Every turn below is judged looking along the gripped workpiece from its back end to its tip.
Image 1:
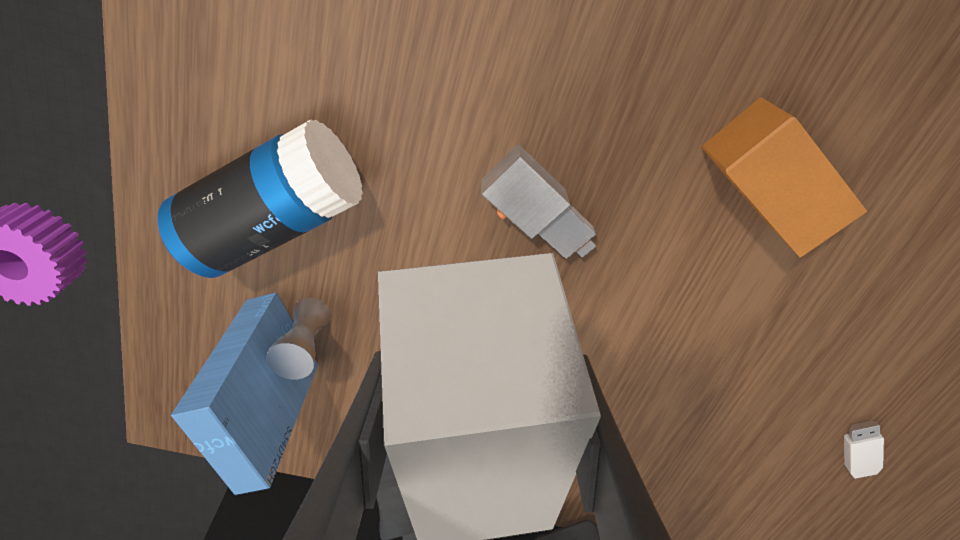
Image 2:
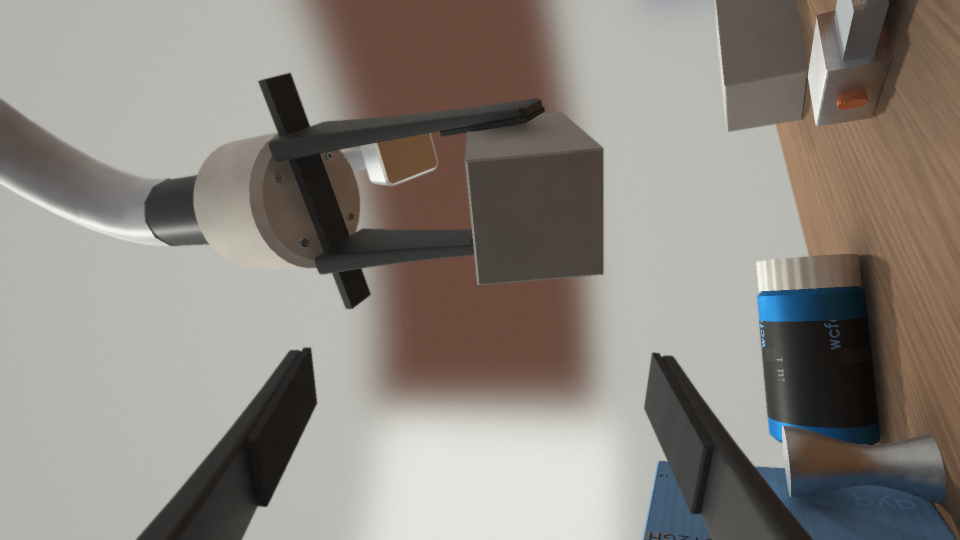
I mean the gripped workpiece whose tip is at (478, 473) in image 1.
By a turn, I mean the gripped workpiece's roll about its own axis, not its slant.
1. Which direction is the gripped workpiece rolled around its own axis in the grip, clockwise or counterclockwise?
counterclockwise
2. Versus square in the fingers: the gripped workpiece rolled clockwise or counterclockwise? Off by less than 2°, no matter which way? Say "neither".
counterclockwise
